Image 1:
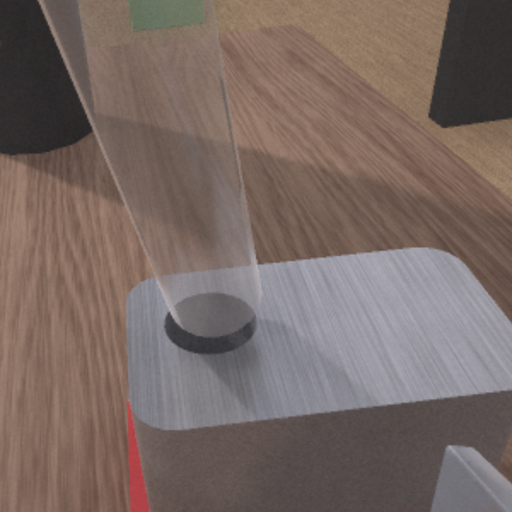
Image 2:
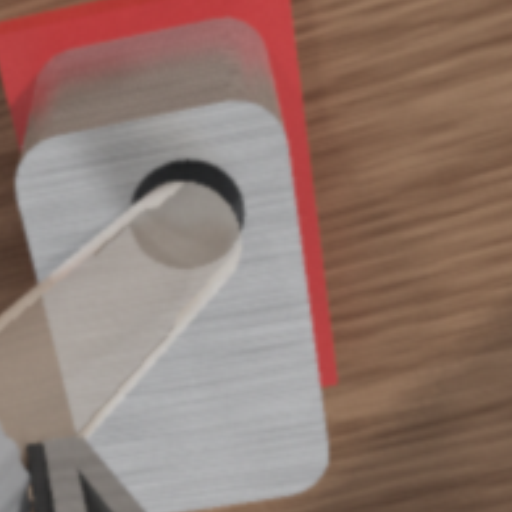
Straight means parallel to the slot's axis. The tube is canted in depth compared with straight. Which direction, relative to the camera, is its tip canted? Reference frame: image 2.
Away from the camera

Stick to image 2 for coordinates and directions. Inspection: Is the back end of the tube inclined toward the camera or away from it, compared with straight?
The back end is inclined 8° toward the camera.

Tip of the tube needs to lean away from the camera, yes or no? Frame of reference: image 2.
No

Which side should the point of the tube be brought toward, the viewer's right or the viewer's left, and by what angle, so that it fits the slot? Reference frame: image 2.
The viewer's left, 18°

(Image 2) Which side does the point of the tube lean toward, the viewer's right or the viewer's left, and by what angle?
The viewer's right, 18°

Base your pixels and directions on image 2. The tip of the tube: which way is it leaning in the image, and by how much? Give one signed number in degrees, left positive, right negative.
-18°

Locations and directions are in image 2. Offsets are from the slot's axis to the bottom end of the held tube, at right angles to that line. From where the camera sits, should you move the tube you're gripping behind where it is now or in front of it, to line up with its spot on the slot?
In front

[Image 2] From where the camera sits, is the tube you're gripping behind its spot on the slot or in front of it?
Behind

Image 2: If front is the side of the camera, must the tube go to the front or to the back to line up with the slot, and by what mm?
To the front, 1 mm.
